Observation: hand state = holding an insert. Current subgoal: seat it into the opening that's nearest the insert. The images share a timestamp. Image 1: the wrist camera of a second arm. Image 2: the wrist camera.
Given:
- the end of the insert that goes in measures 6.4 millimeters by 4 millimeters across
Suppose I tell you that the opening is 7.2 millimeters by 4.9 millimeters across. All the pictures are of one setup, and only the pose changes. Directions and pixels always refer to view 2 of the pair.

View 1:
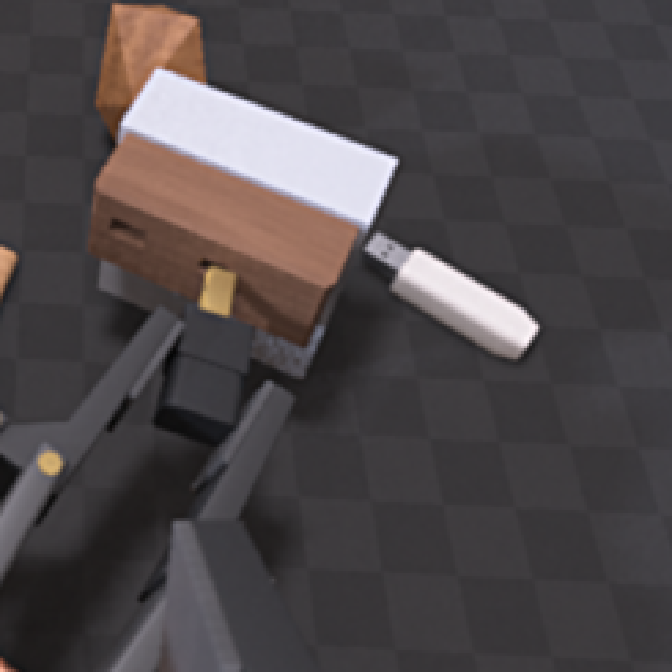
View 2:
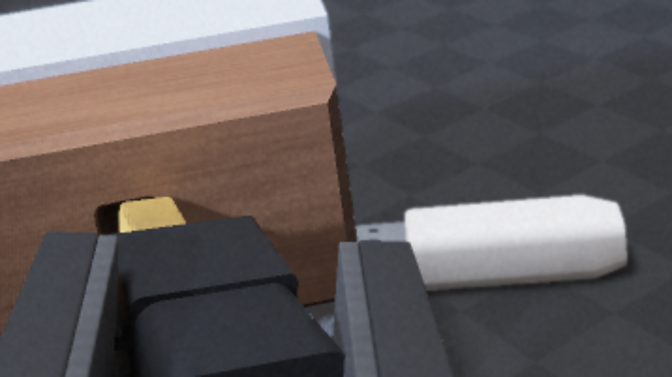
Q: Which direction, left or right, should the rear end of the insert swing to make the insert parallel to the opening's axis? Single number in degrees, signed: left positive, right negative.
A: 13
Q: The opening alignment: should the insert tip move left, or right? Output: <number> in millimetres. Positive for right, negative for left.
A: -2
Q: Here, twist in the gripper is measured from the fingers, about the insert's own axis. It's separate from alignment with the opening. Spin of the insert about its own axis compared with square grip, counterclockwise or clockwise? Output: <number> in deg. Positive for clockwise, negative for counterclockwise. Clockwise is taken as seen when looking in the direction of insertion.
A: -1
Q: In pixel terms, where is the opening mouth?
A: (129, 220)
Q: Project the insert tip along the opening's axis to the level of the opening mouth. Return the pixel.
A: (145, 209)

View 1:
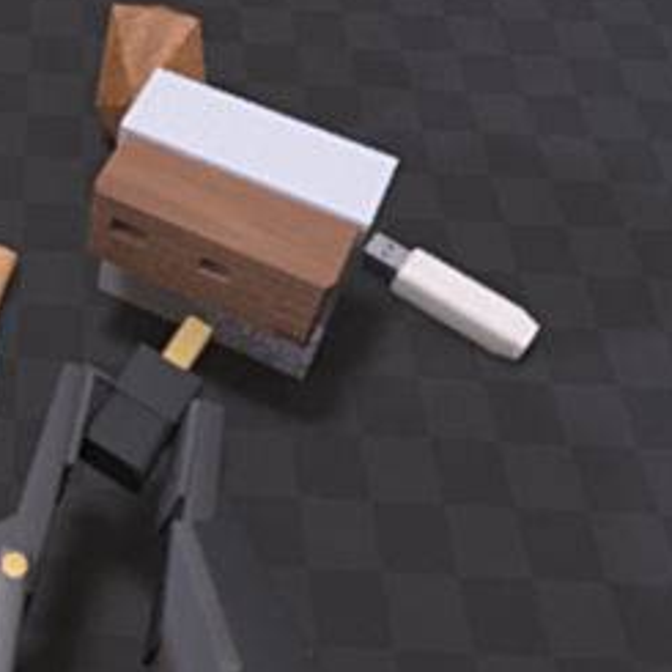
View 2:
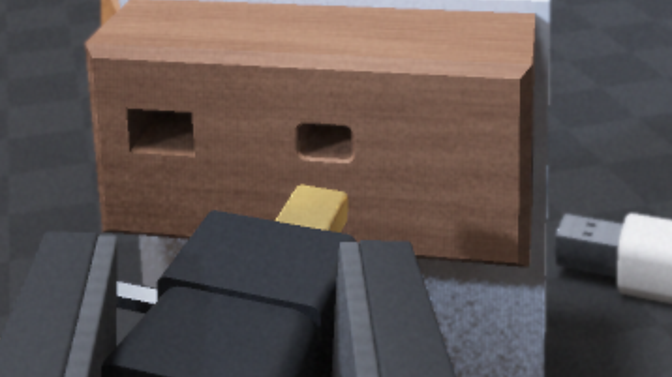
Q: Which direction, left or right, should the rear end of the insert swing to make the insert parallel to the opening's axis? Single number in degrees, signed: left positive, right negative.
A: -5
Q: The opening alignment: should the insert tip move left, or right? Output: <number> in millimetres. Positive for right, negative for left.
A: -2
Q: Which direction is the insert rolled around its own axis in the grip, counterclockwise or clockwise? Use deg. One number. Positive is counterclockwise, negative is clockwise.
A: 3
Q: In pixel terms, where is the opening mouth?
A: (325, 142)
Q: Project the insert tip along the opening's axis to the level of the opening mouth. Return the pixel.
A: (347, 136)

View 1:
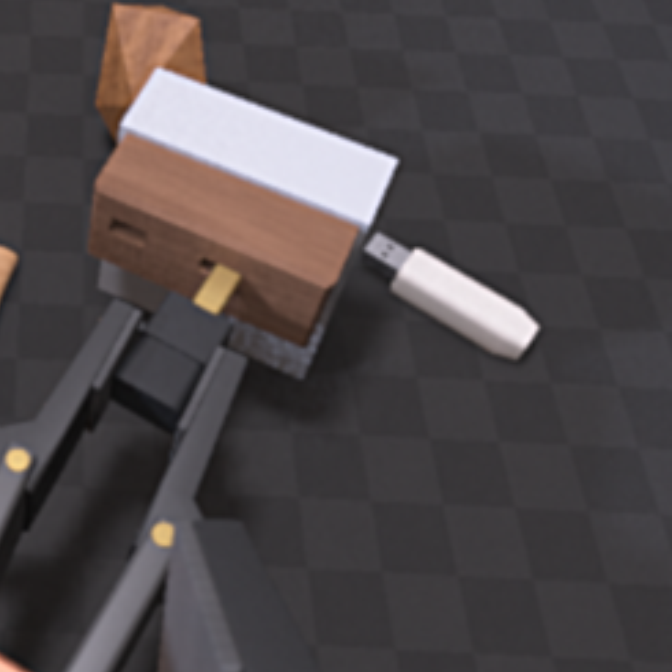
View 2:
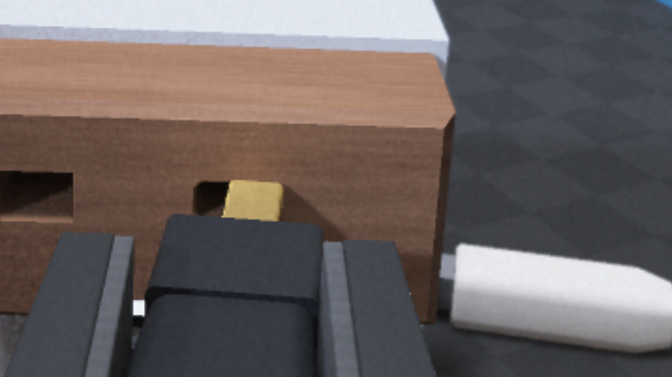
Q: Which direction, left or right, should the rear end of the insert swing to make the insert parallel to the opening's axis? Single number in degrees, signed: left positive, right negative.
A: -5
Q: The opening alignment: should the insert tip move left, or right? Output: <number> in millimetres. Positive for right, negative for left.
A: -4
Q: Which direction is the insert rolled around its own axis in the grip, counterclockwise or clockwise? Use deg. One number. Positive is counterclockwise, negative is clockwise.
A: 0
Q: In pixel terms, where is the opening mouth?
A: (226, 202)
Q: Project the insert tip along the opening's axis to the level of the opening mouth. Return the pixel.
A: (256, 193)
